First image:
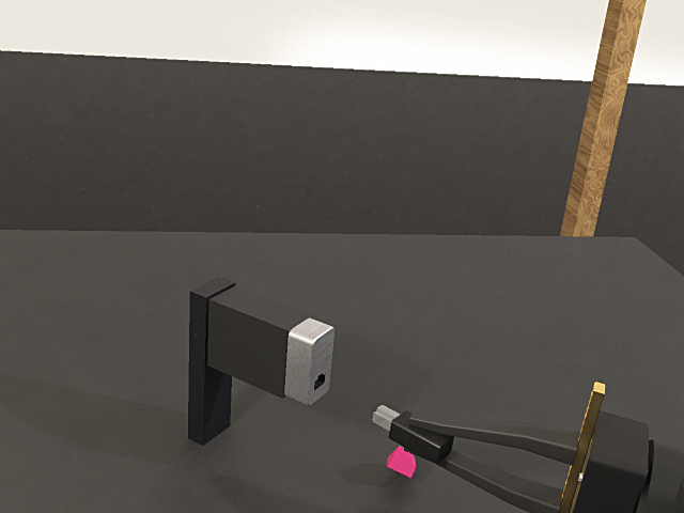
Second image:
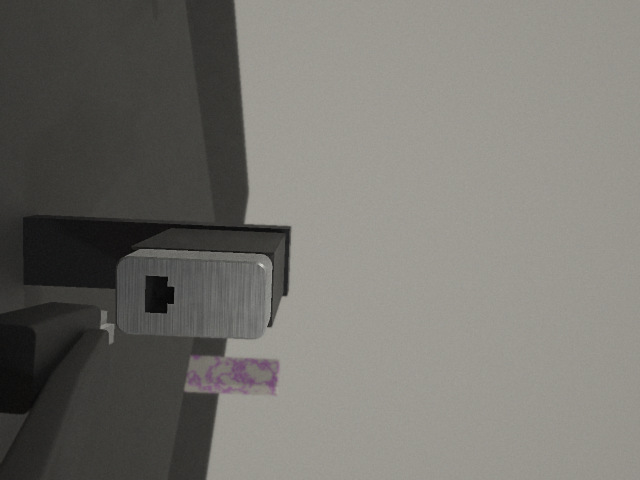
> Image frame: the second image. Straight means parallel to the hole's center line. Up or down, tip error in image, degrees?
Down 6°

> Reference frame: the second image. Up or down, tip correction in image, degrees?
Up 6°

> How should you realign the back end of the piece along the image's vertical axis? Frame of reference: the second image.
Tilt it down

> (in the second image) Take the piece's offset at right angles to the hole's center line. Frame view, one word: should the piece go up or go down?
up

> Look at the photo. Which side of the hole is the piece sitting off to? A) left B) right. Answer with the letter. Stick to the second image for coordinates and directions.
A
